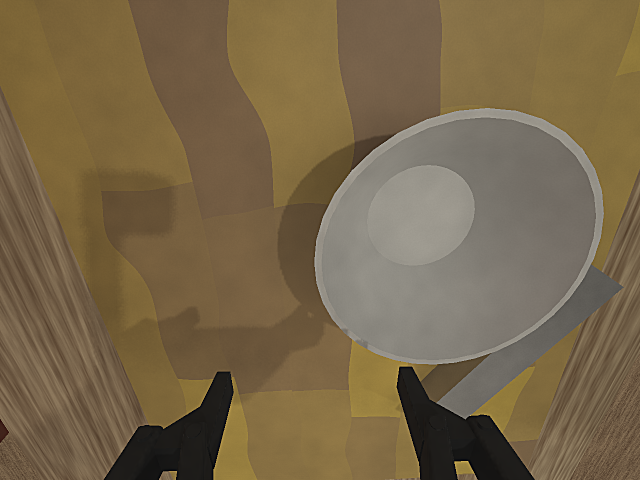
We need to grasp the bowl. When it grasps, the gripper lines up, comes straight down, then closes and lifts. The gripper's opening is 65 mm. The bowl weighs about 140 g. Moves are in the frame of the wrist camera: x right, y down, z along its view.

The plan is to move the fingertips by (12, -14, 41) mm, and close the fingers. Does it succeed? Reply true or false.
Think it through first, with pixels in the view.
Open fingertips: (277, 320) and (402, 317)
Their height above the table: 65 mm
Way in: clear.
Between the pads: nothing. They close 5 mm short of it.
Answer: false

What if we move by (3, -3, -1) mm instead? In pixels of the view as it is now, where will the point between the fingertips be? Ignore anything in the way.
(322, 373)

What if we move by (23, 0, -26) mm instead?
(388, 416)

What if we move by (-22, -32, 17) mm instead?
(265, 290)

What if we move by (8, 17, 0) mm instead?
(336, 422)
